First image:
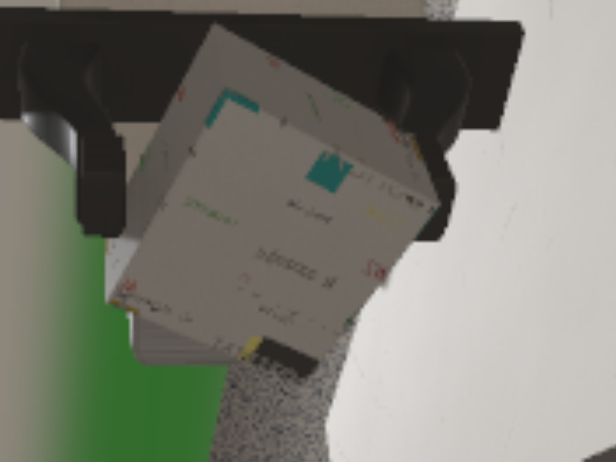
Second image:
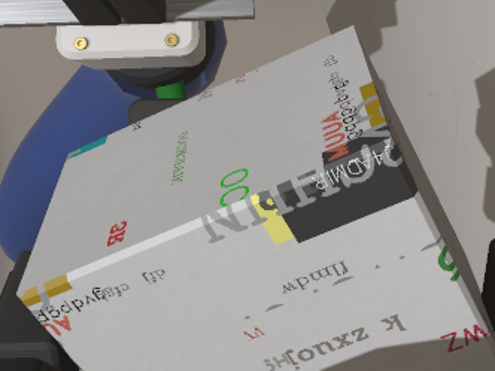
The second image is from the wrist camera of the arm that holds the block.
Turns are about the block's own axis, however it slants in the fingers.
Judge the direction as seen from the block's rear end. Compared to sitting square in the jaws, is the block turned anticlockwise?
yes
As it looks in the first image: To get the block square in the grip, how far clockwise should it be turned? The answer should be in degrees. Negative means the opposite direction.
-25.7
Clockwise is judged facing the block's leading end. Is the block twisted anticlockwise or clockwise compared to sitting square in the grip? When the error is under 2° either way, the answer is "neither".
clockwise
